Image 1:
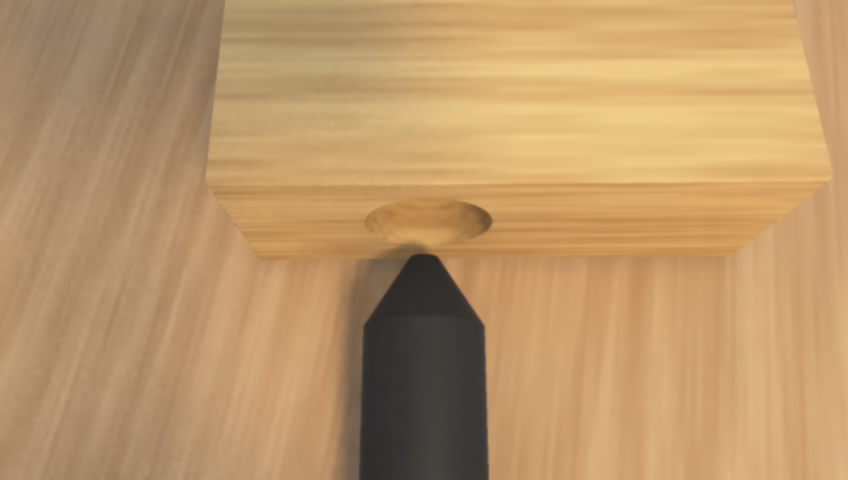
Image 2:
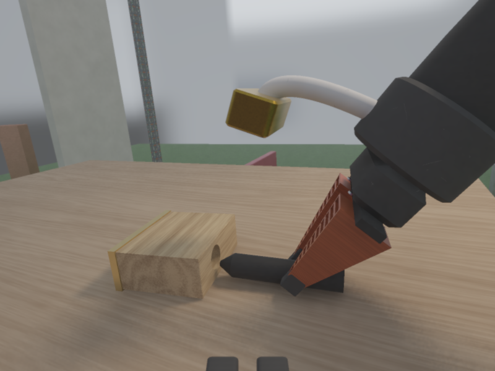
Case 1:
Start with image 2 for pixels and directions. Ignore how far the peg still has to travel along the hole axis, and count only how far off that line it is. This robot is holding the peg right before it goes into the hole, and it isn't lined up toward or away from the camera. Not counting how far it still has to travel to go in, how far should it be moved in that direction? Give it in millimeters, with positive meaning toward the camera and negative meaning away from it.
+2.0 mm
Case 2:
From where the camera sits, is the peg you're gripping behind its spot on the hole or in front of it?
Behind
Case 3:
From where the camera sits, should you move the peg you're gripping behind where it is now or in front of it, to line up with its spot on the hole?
In front
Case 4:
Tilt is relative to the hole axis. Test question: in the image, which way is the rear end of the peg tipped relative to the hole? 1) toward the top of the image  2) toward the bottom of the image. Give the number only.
2
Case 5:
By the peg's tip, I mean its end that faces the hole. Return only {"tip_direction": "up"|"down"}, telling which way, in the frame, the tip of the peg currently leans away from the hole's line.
{"tip_direction": "up"}
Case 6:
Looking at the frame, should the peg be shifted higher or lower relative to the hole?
Higher
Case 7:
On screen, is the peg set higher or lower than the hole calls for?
lower
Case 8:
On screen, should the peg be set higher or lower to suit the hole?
higher
